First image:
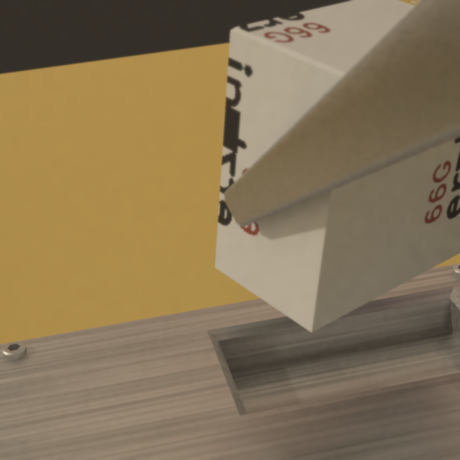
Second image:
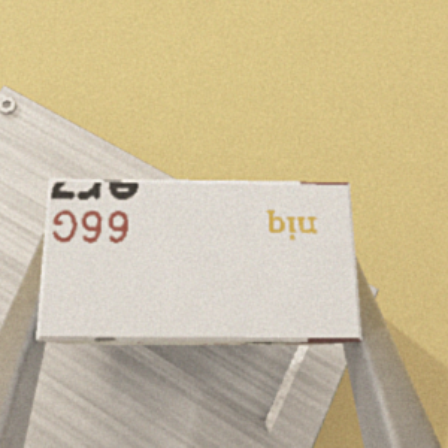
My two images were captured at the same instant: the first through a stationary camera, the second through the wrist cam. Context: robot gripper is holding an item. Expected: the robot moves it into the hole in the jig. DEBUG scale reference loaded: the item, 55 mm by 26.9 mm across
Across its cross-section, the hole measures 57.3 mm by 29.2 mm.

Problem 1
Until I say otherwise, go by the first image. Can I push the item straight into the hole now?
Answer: No. Tilt the item's tail end 8 degrees left and 4 degrees away from the camera, pivoting on its leading end. Turn it 29 degrees clockwise, as seen from its tail end. Then slide it straight in.
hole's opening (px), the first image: (357, 344)
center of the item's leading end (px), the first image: (355, 255)
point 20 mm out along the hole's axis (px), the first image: (356, 265)
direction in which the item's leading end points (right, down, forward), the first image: [-0.06, 0.86, 0.51]
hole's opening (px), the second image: (191, 303)
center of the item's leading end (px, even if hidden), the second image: (189, 281)
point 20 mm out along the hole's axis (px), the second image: (190, 284)
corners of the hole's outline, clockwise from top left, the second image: (126, 201), (316, 308), (265, 420), (66, 297)
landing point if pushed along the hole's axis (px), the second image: (189, 303)
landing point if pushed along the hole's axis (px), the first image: (356, 345)
